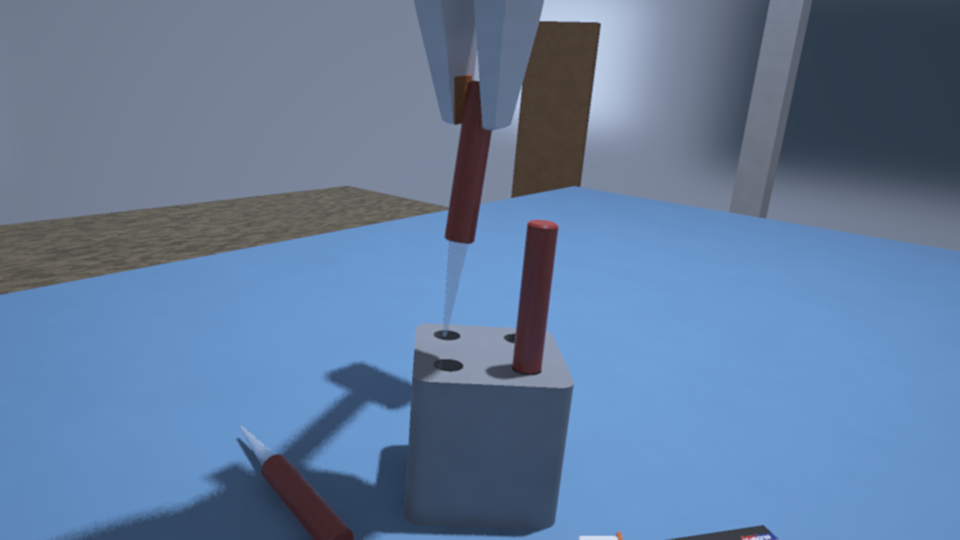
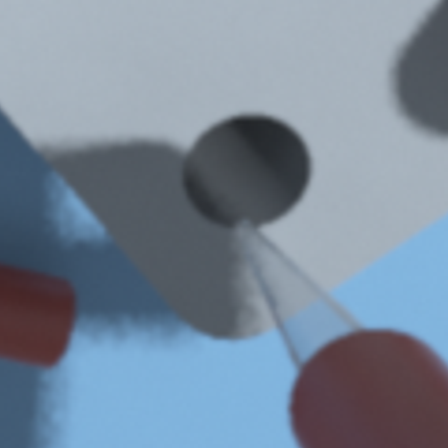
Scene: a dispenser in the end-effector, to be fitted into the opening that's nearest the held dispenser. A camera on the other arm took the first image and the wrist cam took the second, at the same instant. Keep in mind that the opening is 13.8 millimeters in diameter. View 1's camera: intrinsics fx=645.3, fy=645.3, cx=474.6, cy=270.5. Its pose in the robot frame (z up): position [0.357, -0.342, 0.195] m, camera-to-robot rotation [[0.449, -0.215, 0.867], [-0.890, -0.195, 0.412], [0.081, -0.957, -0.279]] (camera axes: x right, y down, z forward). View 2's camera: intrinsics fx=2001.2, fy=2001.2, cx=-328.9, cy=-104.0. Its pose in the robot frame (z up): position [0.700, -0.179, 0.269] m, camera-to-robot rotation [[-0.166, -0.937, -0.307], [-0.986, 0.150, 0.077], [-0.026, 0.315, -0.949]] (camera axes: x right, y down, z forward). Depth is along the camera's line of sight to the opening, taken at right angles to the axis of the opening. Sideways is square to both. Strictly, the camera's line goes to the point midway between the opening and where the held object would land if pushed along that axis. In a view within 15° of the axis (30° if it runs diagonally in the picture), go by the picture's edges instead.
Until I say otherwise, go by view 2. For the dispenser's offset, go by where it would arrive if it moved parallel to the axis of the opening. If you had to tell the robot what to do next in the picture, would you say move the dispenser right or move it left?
I'd say move it right.

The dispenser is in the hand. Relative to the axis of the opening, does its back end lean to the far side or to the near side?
Near side

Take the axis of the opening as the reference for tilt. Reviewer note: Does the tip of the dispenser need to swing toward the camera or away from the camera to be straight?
The tip needs to swing 8.5° toward the camera.
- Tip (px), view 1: (444, 336)
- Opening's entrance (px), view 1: (448, 365)
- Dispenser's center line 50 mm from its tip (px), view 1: (461, 226)
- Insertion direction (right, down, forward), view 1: [-0.08, 0.96, 0.28]
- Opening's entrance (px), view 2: (247, 172)
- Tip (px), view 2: (243, 228)
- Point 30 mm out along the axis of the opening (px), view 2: (326, 314)
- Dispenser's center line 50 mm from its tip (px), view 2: (395, 438)
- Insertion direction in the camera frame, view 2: [0.03, -0.32, 0.95]
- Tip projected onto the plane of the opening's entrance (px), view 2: (214, 171)
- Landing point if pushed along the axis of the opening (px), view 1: (442, 362)

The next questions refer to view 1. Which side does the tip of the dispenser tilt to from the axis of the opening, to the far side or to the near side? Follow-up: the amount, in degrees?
Near side, 8.0°

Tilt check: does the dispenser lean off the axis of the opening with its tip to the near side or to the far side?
Near side
